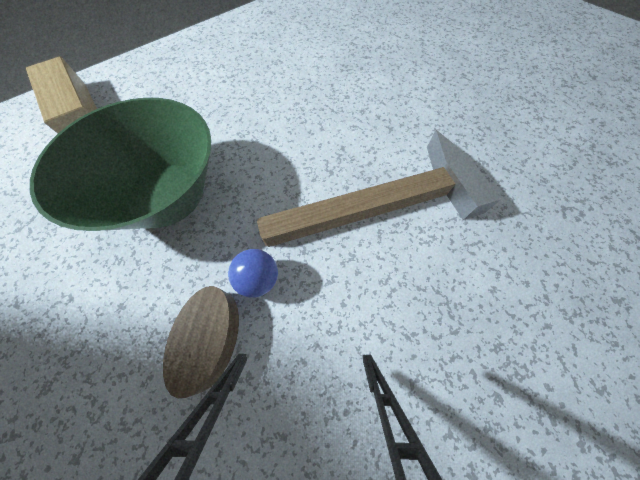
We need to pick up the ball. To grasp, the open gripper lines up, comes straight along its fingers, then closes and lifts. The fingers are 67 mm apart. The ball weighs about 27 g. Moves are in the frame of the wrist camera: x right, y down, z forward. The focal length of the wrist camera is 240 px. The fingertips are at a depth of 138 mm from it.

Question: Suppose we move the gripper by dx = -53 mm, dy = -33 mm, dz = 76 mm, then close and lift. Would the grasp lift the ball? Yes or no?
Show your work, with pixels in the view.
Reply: Open fingertips: [213, 278] and [287, 278]
Their height above the table: 25 mm
Way in: clear.
The fingers overlap it by 16 mm from their tips.
Width at the pads: 40 mm
Once gripped, the pads press on it about 20° from head-on.
Weight: about 27 g
Center of mass: [253, 272]
The pads can hold that.
Answer: Yes

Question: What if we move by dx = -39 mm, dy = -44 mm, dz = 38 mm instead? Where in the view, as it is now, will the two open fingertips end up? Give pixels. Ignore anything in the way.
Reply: [209, 271] and [300, 271]

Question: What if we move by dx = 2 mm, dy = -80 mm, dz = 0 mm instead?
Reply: [249, 218] and [365, 219]
